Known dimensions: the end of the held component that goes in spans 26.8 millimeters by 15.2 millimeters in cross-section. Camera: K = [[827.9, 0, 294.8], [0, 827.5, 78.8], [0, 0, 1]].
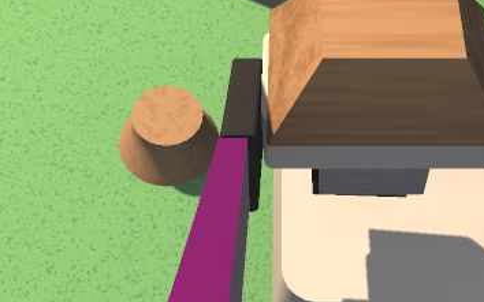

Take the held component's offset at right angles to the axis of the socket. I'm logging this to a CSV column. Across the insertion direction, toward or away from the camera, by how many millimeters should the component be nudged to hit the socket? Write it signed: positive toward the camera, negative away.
-12.2
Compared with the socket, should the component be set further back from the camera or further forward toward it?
Further back
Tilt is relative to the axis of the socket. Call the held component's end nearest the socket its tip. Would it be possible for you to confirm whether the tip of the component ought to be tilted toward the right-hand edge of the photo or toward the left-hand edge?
It ought to be tilted toward the left-hand edge.
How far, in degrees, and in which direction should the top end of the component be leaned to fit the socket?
5° to the right
